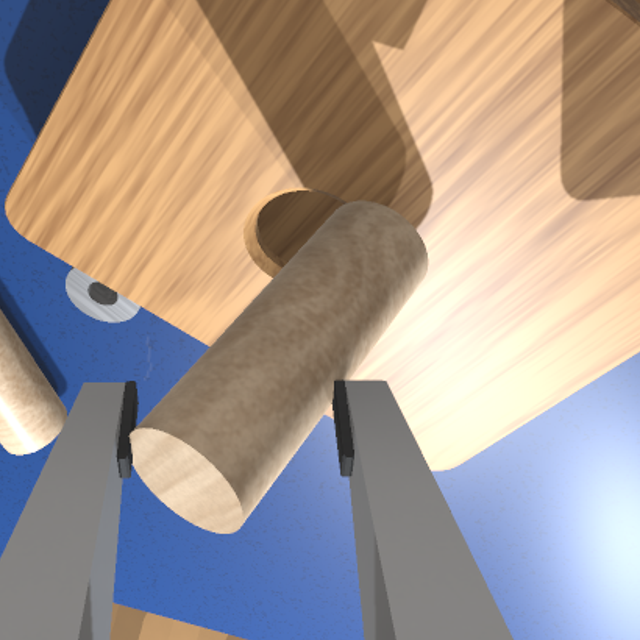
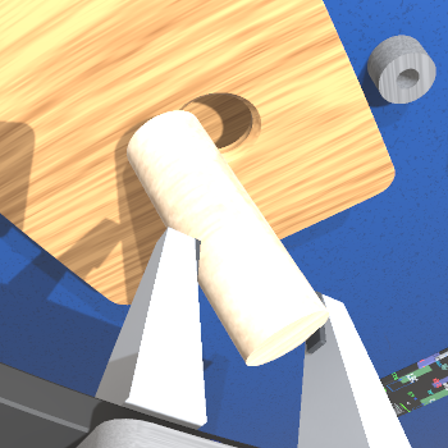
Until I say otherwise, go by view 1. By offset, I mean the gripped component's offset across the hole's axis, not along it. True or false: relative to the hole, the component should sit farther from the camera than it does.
True

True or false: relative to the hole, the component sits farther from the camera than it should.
False

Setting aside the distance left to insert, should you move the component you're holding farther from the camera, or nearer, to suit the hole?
Farther

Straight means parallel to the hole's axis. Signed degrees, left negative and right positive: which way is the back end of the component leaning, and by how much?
-21°

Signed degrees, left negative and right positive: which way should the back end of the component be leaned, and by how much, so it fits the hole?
+21°

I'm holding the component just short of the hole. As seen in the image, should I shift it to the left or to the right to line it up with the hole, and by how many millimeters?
To the left, 13.3 mm

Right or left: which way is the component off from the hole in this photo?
It's off to the right.

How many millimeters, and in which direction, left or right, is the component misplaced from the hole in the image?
13.3 mm, right

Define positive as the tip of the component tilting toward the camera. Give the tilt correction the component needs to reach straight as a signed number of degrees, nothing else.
-4

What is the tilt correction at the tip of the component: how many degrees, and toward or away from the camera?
4° away from the camera
